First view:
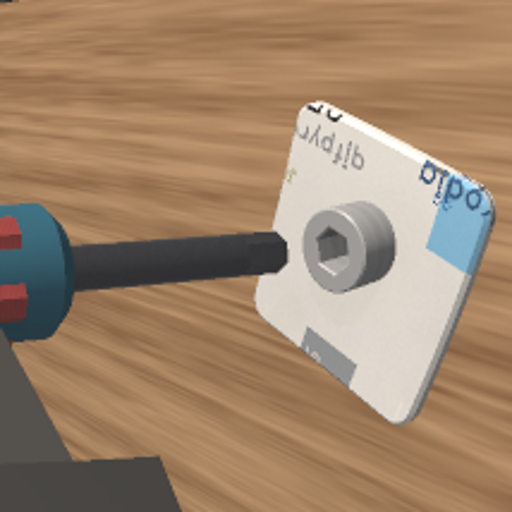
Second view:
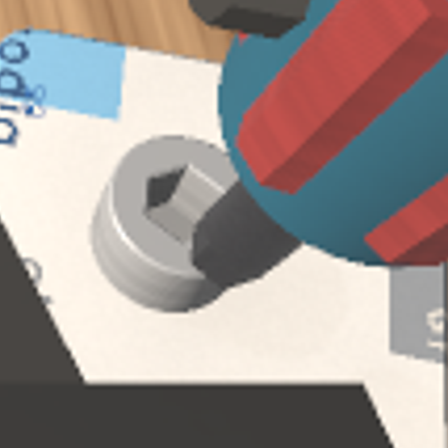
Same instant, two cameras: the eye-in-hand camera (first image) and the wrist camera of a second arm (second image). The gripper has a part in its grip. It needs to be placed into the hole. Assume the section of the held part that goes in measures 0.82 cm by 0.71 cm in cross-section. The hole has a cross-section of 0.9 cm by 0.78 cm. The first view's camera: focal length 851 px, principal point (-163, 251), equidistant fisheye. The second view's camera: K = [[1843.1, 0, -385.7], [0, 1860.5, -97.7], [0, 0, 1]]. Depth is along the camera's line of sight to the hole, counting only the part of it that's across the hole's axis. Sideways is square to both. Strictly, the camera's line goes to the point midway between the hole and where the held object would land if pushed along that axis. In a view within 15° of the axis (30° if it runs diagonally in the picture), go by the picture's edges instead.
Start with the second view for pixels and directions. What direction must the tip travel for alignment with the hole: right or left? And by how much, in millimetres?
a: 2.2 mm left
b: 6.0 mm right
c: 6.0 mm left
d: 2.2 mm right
c

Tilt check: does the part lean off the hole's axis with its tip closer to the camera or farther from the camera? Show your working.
Tip at (226, 252)
50 mm back along its center line: (366, 122)
If it were straight, that would be at (379, 10)
The difference has a component of 97.5 px closer to the camera
At about 10.43 px/mm, that's 97.5 / 10.43 = 9.3 mm
Its rear end leans asin(9.3 / 50) = 11° that way, so its tip points farther from the camera
Final answer: Farther

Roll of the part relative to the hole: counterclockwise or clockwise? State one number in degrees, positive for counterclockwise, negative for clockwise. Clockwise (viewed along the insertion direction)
0

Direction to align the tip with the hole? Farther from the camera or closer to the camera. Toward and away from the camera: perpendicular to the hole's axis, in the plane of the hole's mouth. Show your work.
The second view: tip at (226, 252), hole at (185, 203)
The first view: tip at (278, 252), hole at (332, 251)
Let g be the gap along the axis, d the offset away from the second view's camera, and s the offset to the right in the second view
s ≈ 6.0 mm
In the second view it looks -2.4 mm out along the axis: 0.47 g + 0.88 d - 0.03 s = -2.4
In the first view it looks 10.6 mm out along the axis: 0.65 g - 0.35 d + 0.68 s = 10.6
Solving: g = 6.7 mm, d = -6.1 mm
Final answer: Farther
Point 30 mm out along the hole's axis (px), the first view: (226, 280)
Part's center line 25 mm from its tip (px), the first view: (172, 260)
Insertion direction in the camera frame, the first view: [0.94, -0.17, 0.29]
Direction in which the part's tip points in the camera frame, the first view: [0.99, -0.06, 0.13]
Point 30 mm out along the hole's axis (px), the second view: (257, 73)
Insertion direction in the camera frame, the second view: [0.03, 0.55, 0.84]
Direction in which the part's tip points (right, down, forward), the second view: [0.08, 0.38, 0.92]
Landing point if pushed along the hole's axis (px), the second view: (210, 277)
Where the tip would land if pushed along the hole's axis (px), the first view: (300, 246)

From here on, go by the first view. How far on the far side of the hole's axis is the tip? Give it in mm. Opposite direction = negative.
8.2
